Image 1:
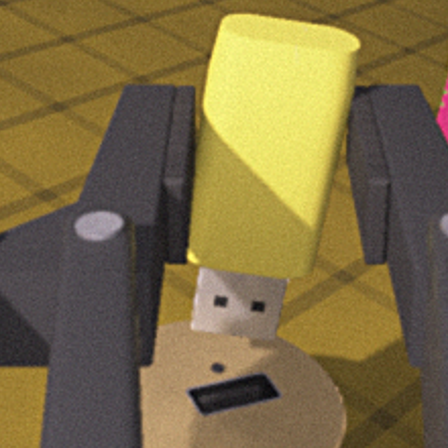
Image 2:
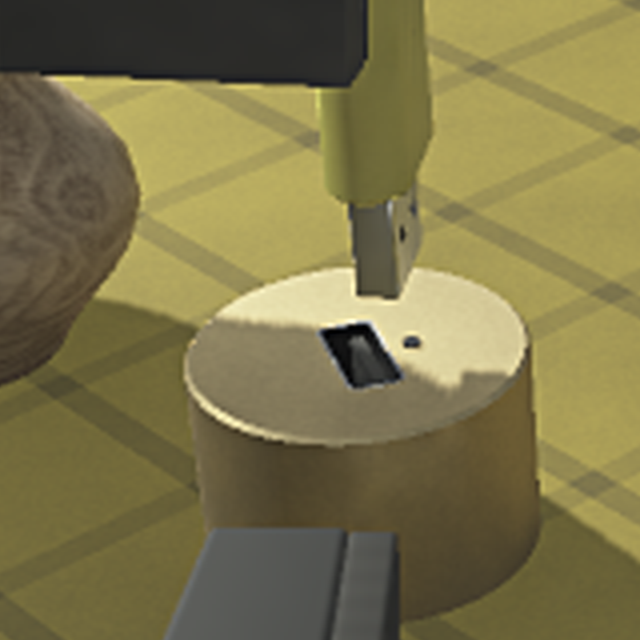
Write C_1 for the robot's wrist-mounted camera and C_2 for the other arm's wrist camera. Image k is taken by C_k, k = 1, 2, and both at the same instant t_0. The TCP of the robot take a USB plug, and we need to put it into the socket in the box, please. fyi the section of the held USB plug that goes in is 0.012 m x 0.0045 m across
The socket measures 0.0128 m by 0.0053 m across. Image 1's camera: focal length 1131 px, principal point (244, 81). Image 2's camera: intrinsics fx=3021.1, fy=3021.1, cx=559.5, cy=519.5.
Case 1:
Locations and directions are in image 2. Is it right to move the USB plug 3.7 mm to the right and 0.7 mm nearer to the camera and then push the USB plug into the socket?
Not yet. That move goes the wrong way. Roll the USB plug 28° anticlockwise, as seen from its upper end. Shift the USB plug 3.7 mm to the left and 0.7 mm nearer to the camera. Then push it straight in.
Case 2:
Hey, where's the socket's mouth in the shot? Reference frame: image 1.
(234, 393)
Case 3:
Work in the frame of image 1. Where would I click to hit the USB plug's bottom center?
(233, 326)
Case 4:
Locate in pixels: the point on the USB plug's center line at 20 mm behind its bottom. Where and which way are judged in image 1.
(256, 208)
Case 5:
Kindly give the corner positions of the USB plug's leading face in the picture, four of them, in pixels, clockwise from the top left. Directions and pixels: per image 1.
(192, 311), (274, 322), (274, 342), (191, 331)
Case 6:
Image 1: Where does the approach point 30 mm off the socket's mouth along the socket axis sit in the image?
(269, 217)
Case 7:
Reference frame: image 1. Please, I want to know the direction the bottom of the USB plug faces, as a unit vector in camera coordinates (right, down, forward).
[-0.16, 0.89, 0.42]
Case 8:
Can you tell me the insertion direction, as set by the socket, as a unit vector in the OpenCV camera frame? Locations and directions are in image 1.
[-0.16, 0.89, 0.42]
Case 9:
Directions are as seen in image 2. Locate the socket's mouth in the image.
(360, 354)
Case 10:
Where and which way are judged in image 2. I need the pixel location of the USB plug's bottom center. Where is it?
(389, 270)
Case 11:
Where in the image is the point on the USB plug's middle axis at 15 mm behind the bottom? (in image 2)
(378, 135)
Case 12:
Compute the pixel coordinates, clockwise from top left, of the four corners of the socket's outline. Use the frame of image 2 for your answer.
(318, 331), (367, 320), (403, 379), (352, 390)
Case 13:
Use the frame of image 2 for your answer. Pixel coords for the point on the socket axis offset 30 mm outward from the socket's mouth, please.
(334, 86)
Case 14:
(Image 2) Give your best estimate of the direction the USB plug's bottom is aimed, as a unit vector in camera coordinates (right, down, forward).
[0.05, 0.83, 0.56]
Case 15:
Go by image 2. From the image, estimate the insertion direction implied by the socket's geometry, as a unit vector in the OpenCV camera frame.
[0.05, 0.83, 0.55]
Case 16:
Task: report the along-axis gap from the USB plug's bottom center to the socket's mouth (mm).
9.0
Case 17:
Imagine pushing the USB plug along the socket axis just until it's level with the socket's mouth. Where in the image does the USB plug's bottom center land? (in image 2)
(396, 348)
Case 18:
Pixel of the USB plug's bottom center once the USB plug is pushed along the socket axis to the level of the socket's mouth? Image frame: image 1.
(223, 376)
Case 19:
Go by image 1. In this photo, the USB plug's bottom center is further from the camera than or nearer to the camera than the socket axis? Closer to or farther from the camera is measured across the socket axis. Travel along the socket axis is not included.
Further
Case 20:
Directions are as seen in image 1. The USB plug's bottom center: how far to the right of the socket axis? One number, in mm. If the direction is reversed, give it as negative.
-2.0
